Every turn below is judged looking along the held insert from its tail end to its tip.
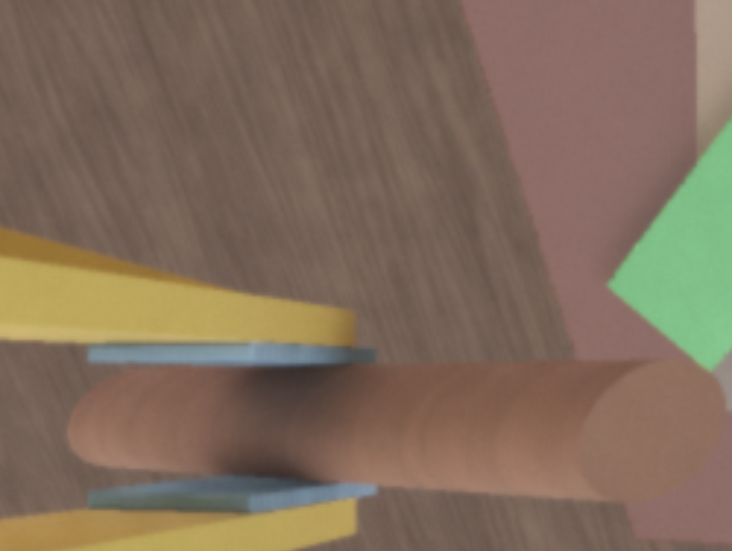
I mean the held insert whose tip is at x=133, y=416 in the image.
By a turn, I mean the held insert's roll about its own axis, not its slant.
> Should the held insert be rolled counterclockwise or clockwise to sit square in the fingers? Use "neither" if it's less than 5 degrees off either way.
Clockwise

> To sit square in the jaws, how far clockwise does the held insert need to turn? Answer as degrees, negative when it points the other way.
17
